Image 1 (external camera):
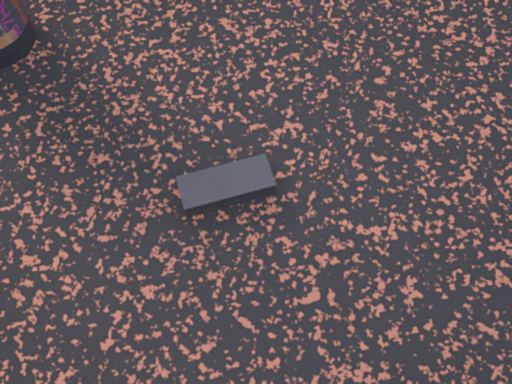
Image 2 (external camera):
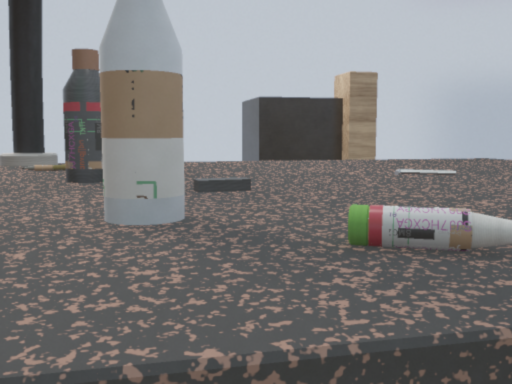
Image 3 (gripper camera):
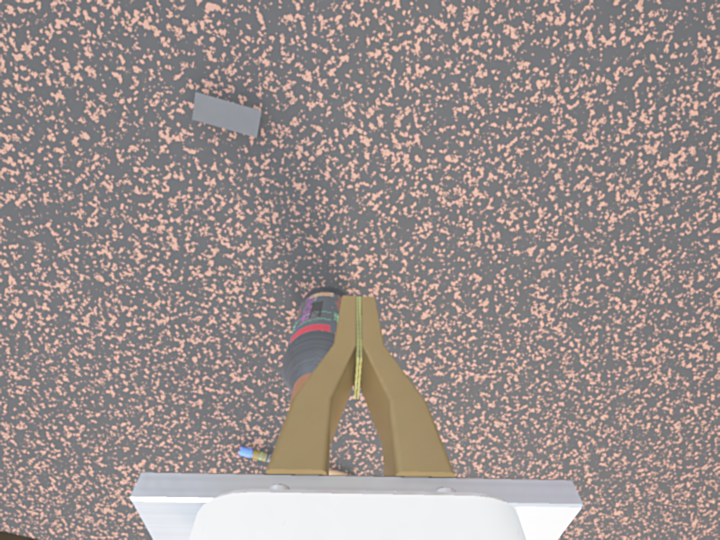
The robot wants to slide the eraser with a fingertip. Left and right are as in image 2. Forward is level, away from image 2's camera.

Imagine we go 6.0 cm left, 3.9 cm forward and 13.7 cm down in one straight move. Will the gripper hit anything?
Yes
